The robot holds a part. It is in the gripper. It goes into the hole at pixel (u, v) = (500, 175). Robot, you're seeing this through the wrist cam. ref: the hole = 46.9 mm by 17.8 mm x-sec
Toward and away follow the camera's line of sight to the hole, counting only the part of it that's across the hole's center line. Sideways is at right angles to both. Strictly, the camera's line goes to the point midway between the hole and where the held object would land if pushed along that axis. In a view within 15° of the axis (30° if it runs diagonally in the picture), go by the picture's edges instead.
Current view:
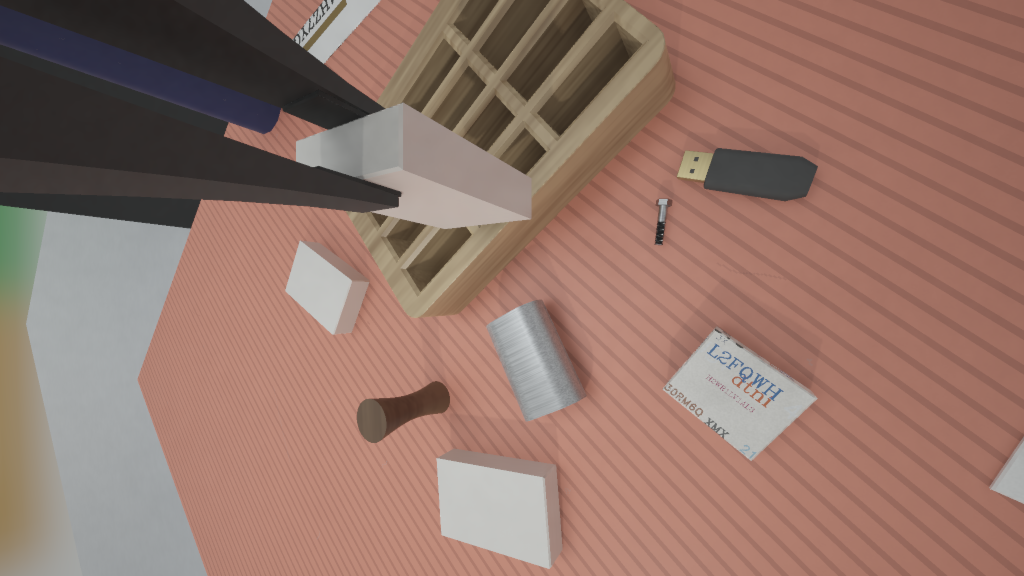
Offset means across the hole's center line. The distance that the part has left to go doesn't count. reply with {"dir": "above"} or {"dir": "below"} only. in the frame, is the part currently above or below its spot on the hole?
{"dir": "below"}

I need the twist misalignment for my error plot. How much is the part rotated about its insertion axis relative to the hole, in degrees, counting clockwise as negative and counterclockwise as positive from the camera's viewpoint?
-40°

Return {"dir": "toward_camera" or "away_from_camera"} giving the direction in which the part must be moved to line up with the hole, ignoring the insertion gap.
{"dir": "away_from_camera"}
